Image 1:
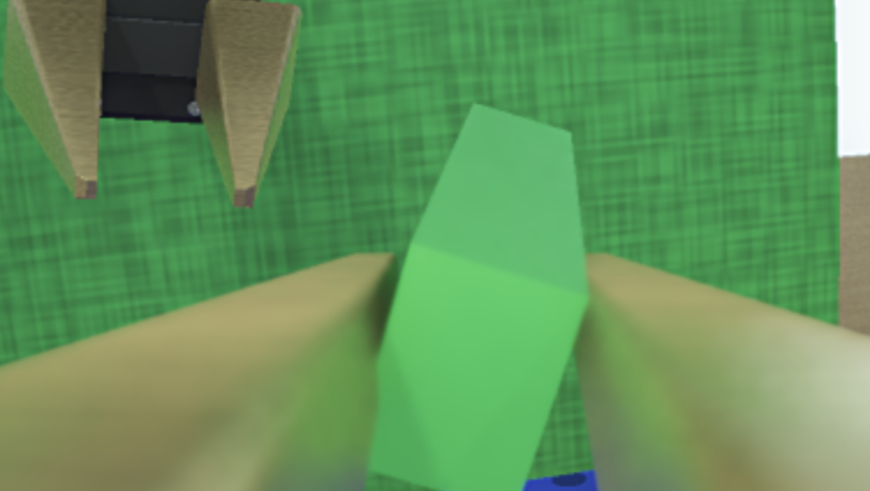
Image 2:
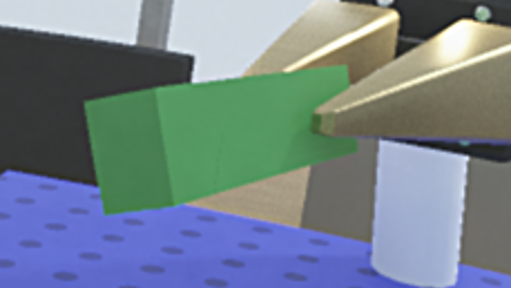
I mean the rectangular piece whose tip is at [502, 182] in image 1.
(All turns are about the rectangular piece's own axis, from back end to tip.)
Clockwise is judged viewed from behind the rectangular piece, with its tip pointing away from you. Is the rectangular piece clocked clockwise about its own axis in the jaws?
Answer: Yes
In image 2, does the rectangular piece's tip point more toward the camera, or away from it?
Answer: Toward
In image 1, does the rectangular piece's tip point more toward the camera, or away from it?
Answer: Away
